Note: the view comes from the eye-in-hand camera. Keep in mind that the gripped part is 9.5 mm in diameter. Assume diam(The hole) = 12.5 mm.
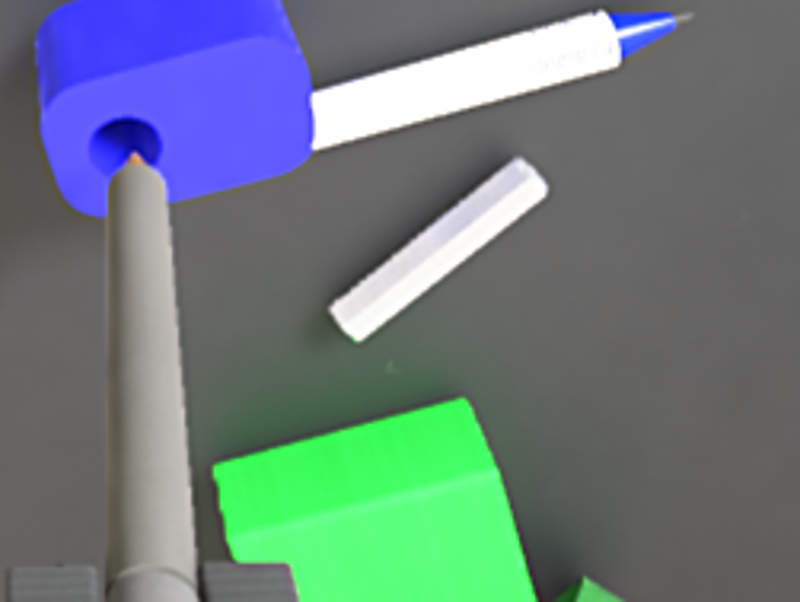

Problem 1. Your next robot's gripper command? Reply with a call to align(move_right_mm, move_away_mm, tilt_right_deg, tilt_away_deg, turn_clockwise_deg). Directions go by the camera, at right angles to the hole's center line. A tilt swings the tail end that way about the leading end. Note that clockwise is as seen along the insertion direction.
align(-1.3, 3.0, 3, 7, 0)
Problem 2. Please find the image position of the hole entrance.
(125, 148)
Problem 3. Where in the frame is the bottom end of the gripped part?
(134, 156)
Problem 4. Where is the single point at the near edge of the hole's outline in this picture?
(119, 117)
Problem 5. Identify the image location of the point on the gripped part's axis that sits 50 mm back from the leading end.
(140, 314)
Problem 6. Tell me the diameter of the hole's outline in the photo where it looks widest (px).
75 px
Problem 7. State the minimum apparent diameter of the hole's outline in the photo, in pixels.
63 px
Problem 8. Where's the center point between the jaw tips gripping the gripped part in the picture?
(146, 587)
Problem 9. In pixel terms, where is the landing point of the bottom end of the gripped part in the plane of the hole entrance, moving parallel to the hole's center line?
(130, 132)
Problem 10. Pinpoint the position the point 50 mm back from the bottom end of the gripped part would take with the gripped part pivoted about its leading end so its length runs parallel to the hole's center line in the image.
(169, 347)
